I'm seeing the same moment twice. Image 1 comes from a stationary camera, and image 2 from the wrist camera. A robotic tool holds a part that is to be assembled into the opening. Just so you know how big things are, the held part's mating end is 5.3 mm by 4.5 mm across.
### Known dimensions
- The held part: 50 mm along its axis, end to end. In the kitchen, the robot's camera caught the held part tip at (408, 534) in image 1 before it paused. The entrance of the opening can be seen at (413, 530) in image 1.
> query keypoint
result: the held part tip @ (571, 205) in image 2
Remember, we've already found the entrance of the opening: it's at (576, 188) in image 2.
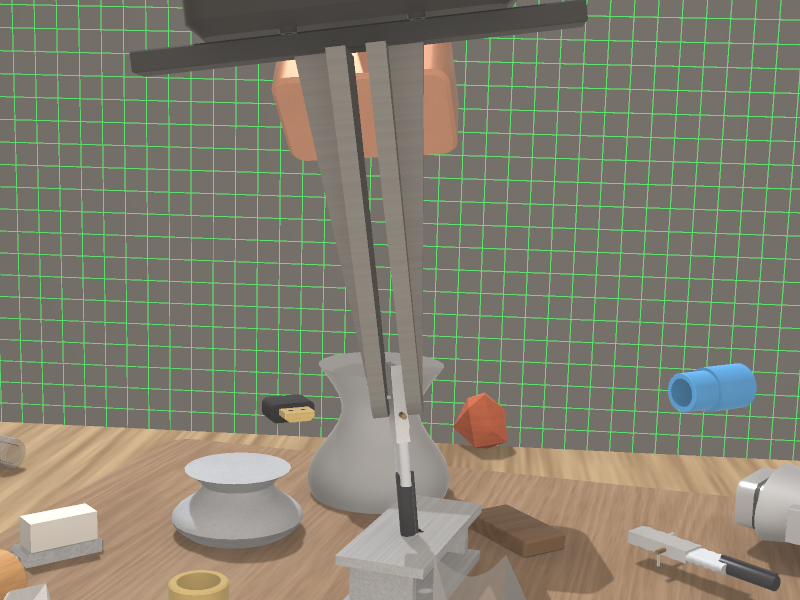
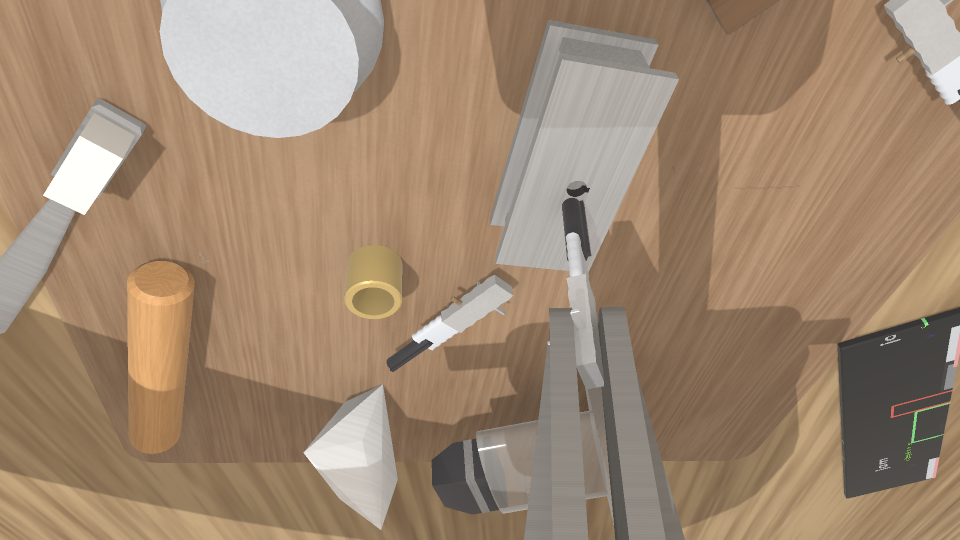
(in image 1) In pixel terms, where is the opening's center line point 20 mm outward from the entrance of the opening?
(415, 463)
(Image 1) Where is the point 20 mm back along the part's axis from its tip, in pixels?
(402, 466)
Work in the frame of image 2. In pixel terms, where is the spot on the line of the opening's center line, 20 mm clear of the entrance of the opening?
(594, 247)
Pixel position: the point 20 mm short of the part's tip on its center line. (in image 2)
(578, 263)
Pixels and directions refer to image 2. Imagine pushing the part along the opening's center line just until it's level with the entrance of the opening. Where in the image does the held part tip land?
(571, 204)
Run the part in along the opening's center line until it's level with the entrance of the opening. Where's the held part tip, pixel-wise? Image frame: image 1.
(408, 535)
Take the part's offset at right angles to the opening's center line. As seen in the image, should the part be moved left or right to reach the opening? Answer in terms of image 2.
Right
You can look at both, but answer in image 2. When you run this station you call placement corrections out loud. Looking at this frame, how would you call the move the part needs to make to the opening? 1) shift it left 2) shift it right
2
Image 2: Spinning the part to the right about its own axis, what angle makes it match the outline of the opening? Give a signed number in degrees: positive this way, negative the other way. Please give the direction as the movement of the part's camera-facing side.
33
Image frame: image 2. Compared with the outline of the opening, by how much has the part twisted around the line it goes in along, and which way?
Anticlockwise, 33°.
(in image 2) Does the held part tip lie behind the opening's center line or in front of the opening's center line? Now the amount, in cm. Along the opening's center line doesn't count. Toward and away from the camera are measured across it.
0.40 cm behind
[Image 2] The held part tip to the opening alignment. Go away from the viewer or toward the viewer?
Toward
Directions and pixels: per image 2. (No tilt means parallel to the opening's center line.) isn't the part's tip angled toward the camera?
no
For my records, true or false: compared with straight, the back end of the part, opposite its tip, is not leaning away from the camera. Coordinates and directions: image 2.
True
